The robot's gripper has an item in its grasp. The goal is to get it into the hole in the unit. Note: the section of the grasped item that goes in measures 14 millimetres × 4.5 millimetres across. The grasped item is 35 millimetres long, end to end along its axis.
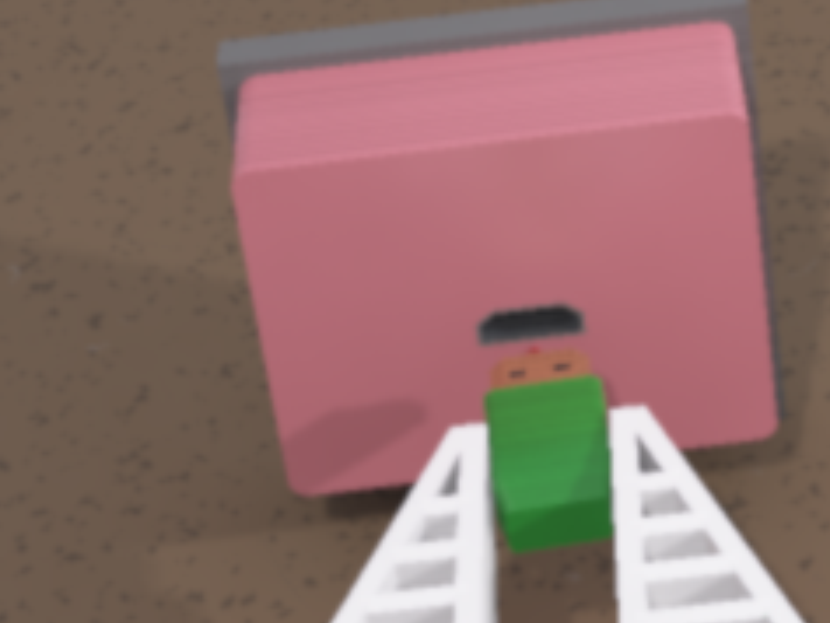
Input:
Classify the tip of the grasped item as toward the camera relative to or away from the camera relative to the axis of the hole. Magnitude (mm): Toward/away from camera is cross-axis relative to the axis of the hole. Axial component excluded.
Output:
toward, 1.0 mm

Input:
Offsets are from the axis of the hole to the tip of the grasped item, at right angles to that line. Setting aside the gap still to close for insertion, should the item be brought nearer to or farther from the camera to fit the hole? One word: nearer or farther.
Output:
farther

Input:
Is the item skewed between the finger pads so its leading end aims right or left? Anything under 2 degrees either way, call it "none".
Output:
left
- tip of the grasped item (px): (539, 364)
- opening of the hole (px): (530, 323)
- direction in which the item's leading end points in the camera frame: [-0.15, -0.48, 0.87]

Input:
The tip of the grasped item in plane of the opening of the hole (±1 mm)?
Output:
no
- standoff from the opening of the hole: 11.1 mm
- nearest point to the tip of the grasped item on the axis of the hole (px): (532, 371)
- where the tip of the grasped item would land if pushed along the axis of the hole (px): (536, 317)
